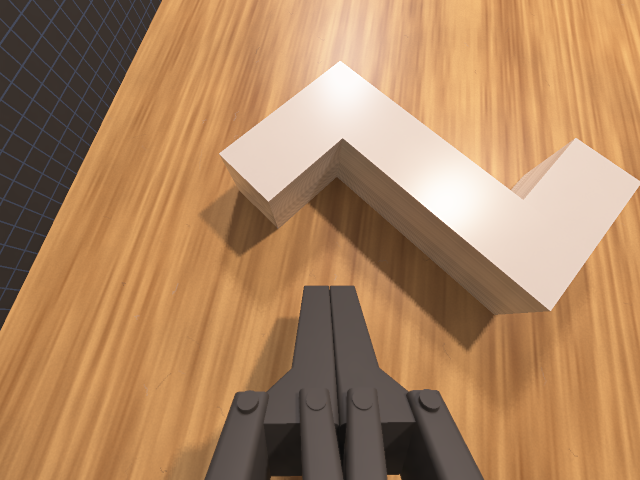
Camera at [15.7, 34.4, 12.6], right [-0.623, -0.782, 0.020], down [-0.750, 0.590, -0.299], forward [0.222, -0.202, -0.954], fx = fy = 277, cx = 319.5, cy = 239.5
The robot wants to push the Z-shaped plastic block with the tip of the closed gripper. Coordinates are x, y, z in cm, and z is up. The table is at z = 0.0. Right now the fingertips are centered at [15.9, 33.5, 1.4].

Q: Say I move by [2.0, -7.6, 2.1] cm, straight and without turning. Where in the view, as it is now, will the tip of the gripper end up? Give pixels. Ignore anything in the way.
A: [449, 140]

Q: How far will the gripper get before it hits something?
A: About 4.4 cm
